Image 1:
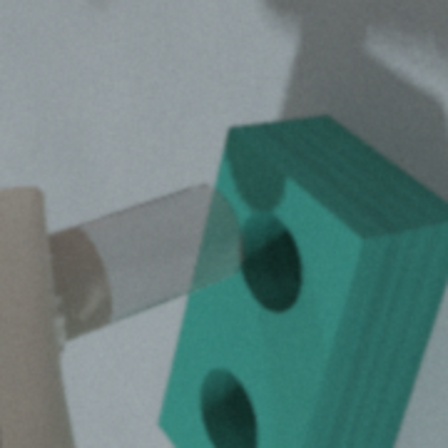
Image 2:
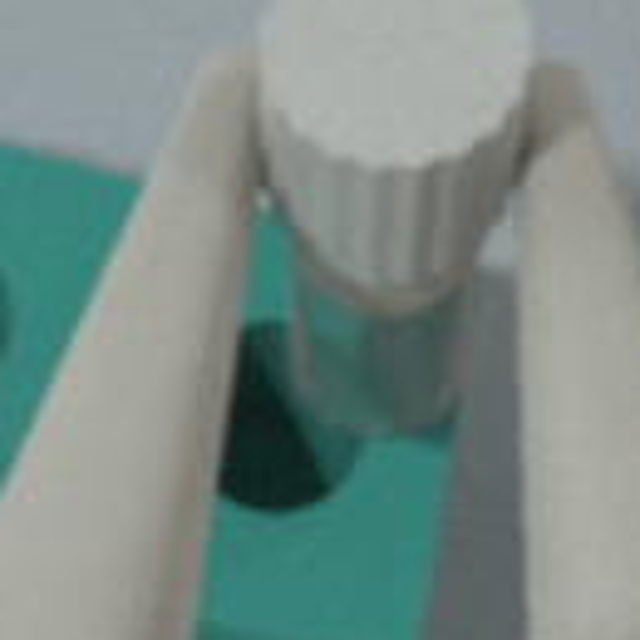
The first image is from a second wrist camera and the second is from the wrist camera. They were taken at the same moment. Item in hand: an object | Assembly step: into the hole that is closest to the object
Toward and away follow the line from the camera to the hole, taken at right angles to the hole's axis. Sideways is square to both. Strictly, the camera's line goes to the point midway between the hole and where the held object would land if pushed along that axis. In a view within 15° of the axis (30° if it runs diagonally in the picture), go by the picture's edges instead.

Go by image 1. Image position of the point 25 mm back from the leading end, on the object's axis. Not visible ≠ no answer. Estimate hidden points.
(61, 285)

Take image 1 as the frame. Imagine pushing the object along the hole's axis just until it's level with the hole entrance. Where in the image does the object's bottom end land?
(268, 218)

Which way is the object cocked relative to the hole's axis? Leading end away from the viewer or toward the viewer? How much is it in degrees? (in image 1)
Toward, 6°

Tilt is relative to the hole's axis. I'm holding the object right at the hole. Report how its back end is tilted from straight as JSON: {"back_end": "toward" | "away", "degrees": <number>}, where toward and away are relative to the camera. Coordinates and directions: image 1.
{"back_end": "away", "degrees": 6}

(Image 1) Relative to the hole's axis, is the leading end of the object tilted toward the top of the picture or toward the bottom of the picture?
Up

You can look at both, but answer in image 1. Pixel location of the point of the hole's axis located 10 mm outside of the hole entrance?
(213, 273)

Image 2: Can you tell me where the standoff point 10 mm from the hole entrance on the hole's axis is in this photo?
(298, 360)

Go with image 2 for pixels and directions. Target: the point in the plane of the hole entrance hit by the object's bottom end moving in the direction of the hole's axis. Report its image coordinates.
(355, 402)

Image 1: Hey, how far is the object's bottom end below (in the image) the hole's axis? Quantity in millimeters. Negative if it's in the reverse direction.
-5.8

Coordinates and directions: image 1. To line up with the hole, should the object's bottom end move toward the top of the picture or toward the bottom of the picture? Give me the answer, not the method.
Down

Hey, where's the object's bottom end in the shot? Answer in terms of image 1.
(218, 228)

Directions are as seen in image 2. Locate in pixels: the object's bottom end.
(378, 354)

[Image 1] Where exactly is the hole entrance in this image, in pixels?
(269, 261)

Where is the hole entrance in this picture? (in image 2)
(276, 413)

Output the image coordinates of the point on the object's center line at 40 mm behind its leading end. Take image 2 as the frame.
(394, 71)

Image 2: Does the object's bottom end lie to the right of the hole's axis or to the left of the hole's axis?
Right

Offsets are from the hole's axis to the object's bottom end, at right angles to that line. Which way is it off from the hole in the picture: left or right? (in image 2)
Right
